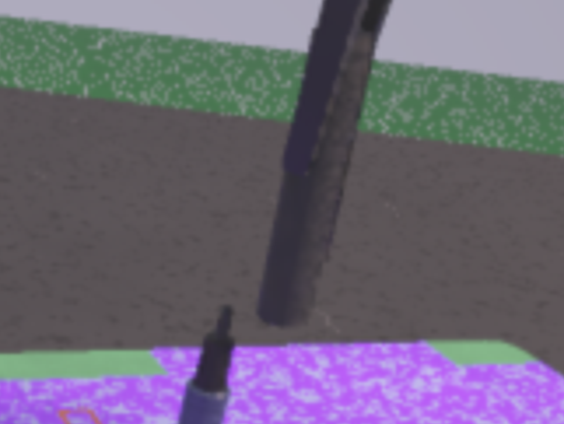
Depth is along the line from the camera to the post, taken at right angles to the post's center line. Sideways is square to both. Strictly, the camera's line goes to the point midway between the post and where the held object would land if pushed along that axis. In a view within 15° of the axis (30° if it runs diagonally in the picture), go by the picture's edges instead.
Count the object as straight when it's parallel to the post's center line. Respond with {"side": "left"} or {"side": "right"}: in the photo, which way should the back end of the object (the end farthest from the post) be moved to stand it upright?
{"side": "right"}

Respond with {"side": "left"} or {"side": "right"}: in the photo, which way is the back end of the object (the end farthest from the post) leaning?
{"side": "left"}

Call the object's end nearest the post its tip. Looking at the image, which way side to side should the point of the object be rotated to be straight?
Left

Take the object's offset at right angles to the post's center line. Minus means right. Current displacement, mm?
-11 mm

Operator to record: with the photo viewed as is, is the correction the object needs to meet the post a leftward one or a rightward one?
Leftward
